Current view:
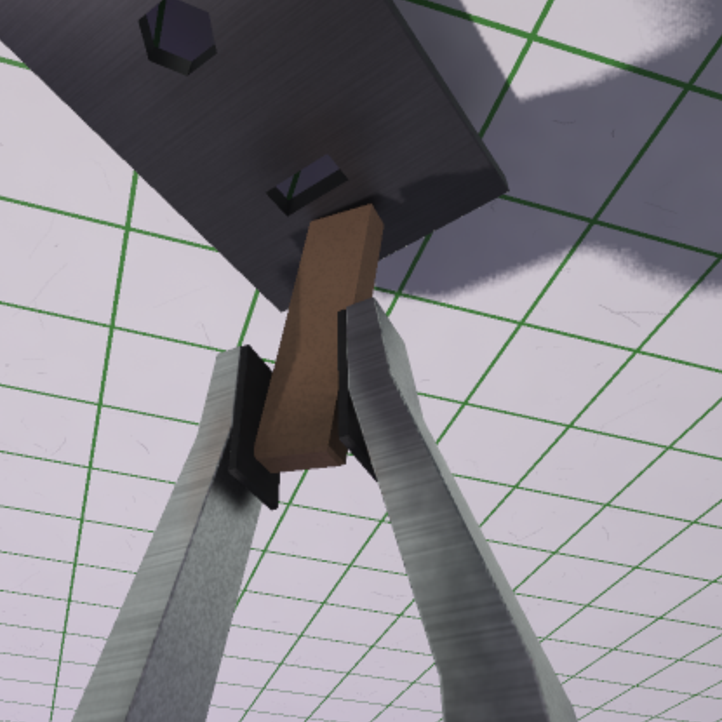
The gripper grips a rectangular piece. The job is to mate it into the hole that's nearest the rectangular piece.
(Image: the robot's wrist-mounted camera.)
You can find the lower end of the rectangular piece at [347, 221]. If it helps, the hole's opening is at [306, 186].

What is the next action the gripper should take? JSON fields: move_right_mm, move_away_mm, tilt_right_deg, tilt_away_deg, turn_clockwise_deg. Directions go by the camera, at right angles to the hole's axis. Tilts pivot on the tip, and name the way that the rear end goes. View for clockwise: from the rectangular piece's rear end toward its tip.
{"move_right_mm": -8.7, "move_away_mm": -8.0, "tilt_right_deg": 9, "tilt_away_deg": -7, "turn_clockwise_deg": -8}

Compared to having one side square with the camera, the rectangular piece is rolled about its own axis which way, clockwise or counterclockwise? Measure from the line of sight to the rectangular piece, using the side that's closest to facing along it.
Counterclockwise

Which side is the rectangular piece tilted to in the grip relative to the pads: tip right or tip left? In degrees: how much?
Right, 10.3 degrees
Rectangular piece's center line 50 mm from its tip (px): [307, 414]
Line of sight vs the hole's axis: 33.5 degrees
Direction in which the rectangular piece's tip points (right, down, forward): [0.18, -0.77, 0.61]
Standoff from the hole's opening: 2 mm
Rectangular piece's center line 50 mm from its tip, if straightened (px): [352, 397]
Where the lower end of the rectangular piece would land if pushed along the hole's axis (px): [347, 216]
